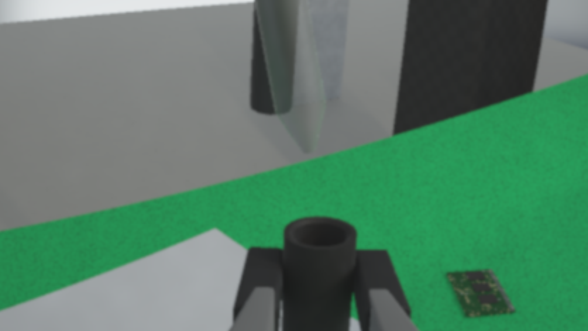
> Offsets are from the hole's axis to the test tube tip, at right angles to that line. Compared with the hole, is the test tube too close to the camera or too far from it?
Too close
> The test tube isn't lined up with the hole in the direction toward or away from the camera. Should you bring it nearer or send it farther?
Farther
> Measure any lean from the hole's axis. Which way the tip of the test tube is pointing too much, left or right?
It points too much to the right.
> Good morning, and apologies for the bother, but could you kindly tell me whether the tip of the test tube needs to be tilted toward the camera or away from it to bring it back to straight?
Away
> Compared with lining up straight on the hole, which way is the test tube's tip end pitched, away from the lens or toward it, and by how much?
Toward the lens, 3°
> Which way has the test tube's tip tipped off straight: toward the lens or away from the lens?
Toward the lens, by 3°.
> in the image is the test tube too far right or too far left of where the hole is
too far left
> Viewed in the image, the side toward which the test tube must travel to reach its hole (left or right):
Right
